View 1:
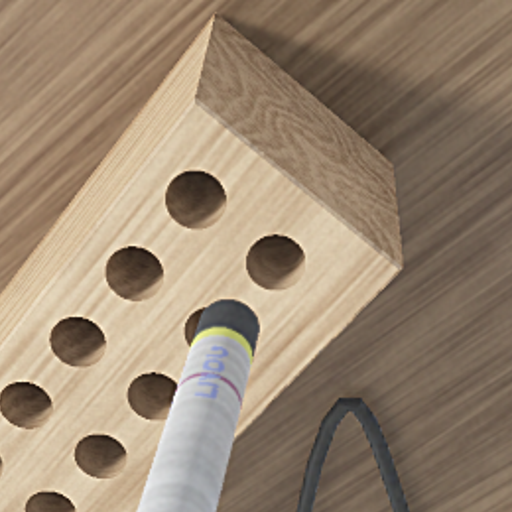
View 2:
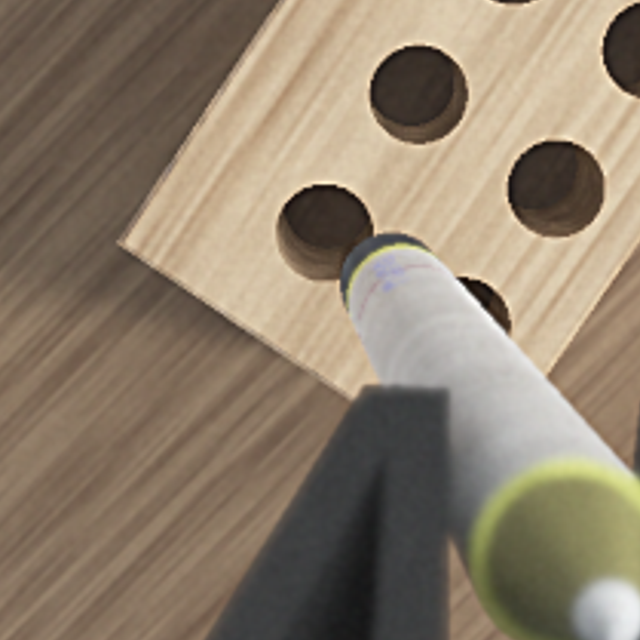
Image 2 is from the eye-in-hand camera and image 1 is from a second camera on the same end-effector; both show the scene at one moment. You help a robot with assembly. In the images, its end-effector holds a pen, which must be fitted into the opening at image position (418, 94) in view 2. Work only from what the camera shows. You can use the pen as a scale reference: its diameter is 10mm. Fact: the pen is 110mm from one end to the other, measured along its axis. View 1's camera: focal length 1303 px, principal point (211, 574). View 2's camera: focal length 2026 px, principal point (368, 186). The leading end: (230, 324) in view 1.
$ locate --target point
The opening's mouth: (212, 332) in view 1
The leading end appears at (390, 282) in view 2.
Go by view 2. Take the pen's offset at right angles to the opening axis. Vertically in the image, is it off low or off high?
Low

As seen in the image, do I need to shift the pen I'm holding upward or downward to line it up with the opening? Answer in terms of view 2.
upward

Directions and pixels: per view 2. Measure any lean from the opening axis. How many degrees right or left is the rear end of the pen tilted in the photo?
4° right.
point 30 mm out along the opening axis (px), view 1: (200, 415)
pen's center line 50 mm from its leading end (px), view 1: (181, 496)
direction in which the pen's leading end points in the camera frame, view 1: [0.14, -0.61, 0.78]
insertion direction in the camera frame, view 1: [0.07, -0.62, 0.78]
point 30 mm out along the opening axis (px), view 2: (429, 112)
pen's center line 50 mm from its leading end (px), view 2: (453, 379)
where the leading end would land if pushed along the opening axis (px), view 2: (385, 245)
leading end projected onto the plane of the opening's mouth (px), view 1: (239, 252)

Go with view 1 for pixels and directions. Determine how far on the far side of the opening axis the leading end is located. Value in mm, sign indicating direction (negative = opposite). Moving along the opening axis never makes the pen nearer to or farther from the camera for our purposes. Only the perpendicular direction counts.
-16.8

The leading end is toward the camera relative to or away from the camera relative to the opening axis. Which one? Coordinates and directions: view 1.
toward

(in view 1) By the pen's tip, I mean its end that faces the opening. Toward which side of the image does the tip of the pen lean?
Right

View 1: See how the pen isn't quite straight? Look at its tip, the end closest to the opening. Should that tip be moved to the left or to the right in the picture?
Left
